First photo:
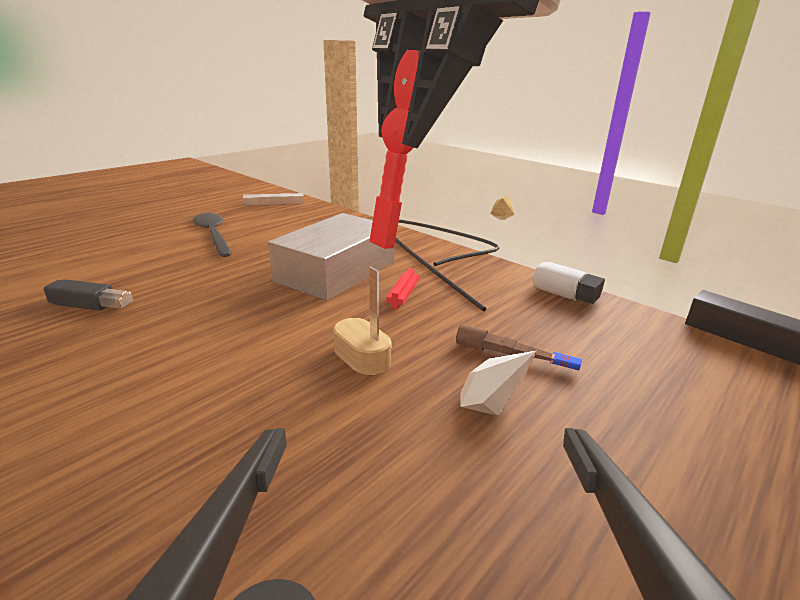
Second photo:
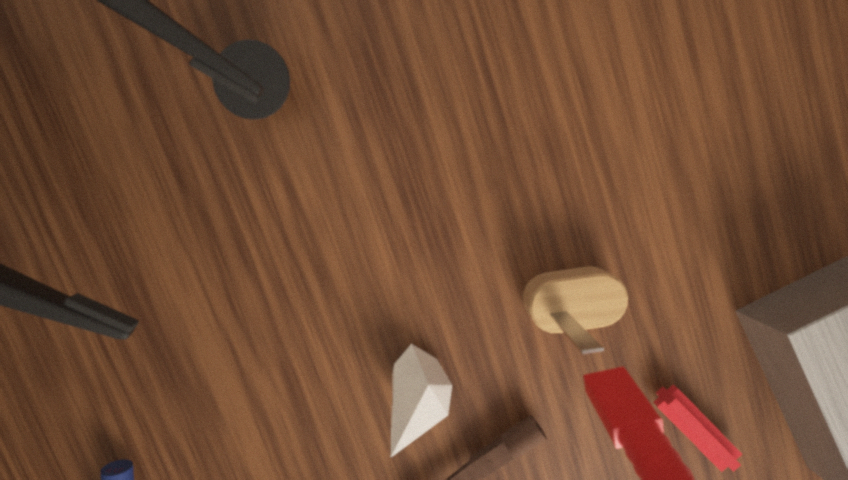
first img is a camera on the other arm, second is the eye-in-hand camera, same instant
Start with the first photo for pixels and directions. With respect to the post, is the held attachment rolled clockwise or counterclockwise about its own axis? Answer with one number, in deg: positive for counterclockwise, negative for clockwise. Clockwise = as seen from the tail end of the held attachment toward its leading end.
5

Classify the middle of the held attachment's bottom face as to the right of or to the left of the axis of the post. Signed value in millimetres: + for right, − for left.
3.7

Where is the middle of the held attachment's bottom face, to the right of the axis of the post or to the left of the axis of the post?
right

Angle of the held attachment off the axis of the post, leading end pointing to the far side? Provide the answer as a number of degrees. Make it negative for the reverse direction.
-7

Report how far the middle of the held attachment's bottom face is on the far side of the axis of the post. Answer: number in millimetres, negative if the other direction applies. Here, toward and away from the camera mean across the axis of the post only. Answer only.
1.3

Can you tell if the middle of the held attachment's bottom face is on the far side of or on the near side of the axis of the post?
far side

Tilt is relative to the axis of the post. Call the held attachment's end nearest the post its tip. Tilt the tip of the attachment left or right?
Right

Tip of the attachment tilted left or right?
Left

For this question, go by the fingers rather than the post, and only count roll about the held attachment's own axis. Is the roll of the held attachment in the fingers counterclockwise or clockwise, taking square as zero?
counterclockwise
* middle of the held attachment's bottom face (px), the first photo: (381, 245)
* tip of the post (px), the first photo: (374, 268)
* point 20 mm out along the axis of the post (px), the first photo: (373, 231)
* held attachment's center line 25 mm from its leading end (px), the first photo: (389, 195)
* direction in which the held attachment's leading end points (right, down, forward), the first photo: [-0.18, 0.92, 0.34]
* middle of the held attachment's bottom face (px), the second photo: (604, 378)
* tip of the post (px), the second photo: (592, 351)
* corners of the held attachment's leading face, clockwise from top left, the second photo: (582, 374), (623, 365), (625, 383), (585, 391)
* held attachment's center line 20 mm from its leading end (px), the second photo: (633, 425)
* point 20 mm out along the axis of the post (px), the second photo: (616, 377)
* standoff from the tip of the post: 12.2 mm
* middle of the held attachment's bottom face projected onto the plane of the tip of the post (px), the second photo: (590, 362)
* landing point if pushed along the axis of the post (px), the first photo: (381, 267)
